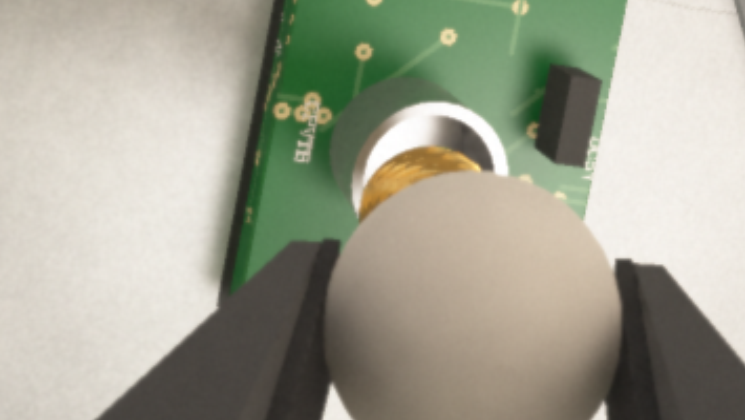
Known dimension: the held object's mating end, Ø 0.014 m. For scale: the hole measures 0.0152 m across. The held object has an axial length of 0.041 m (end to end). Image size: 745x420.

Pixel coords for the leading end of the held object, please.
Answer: (424, 209)

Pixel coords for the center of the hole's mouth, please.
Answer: (430, 181)

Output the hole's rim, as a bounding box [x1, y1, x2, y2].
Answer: [363, 114, 495, 247]

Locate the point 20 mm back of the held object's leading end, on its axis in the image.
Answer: (455, 280)

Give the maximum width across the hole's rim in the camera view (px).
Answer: 138

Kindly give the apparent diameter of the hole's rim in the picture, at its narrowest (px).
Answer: 126

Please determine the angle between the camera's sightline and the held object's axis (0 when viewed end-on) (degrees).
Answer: 19.4

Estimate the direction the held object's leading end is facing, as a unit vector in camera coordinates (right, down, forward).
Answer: [-0.20, -0.11, 0.97]

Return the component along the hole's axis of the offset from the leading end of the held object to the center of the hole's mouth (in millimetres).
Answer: 12.7

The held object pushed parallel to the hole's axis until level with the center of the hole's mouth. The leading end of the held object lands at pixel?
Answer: (398, 175)

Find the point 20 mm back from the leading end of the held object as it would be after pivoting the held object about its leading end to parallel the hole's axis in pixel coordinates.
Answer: (477, 275)

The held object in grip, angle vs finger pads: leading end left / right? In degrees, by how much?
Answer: 11.3° left

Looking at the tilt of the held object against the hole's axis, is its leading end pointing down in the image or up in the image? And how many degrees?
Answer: 0.7° up

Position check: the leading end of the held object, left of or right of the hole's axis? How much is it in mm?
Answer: 3.7 mm left

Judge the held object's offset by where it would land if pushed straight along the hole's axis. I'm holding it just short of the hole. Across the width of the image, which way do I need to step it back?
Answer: To the right.

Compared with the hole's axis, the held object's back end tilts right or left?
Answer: Left

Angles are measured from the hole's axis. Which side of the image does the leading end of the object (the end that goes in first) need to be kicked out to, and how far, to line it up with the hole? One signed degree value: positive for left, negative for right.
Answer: 5.7°

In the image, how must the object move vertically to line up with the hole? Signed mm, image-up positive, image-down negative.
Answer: -0.9 mm

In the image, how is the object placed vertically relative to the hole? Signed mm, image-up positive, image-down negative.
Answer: +0.9 mm
